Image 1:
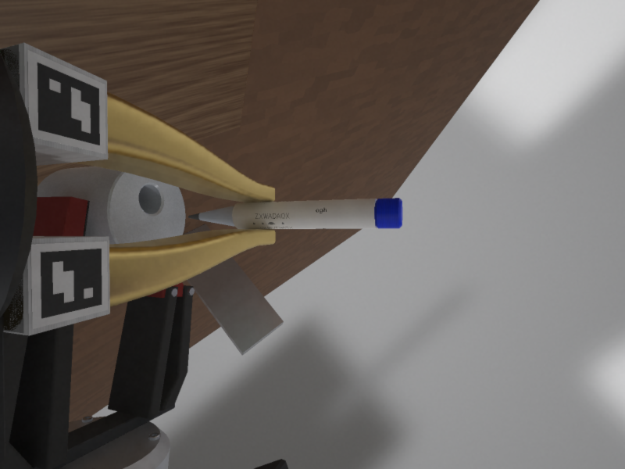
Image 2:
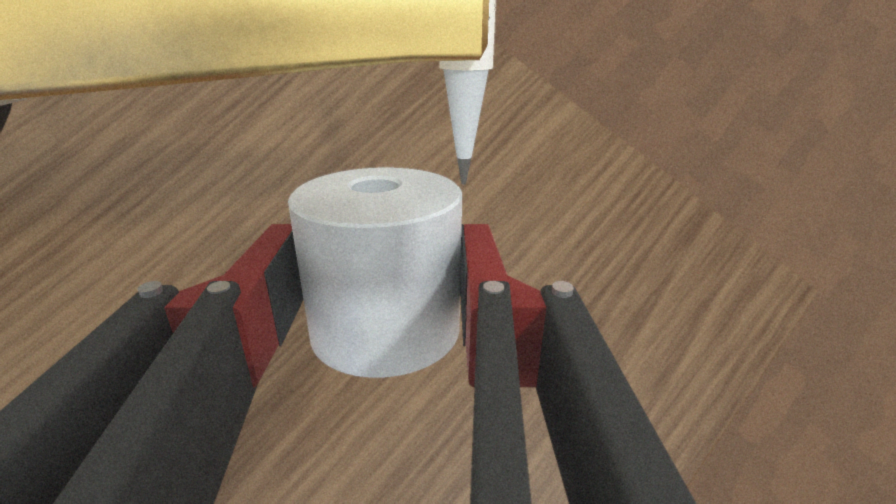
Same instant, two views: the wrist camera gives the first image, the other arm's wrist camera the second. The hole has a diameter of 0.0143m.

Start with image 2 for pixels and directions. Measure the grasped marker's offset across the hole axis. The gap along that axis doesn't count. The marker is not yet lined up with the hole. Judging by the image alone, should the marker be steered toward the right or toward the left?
Toward the left

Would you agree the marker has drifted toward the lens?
Yes

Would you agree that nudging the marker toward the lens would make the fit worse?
Yes

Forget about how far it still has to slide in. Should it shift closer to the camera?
No
